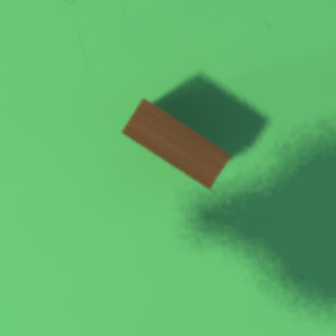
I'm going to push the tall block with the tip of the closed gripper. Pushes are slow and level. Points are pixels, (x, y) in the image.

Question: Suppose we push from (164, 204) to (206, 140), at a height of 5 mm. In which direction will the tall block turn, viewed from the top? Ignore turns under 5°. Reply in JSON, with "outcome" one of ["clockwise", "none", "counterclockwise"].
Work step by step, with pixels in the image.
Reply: In the image, it goes mostly up.
The center of mass is at (174, 142).
The push's line passes right of the center of mass.
Pushing up, right of the center of mass, turns it counterclockwise.
Answer: {"outcome": "counterclockwise"}
